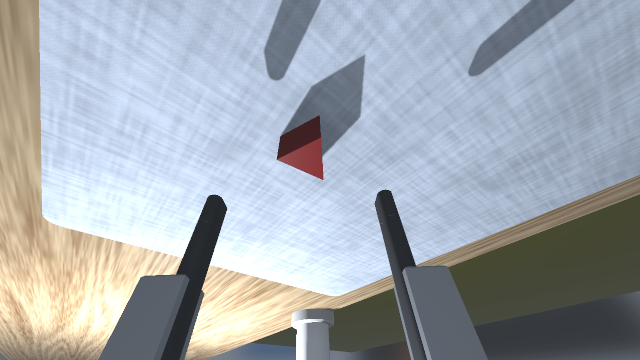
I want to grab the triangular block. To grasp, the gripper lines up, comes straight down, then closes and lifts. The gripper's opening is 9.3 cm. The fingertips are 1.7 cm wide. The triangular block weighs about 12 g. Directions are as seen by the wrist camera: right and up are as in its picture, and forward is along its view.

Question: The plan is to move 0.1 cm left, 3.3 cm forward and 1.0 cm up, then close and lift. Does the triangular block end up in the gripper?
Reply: No

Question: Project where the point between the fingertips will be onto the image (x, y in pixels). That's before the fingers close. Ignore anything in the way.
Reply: (303, 183)

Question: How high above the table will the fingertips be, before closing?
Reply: 1.6 cm

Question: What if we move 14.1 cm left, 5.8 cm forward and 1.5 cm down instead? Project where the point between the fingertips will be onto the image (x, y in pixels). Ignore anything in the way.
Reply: (145, 211)

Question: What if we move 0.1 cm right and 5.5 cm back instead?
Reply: (290, 213)
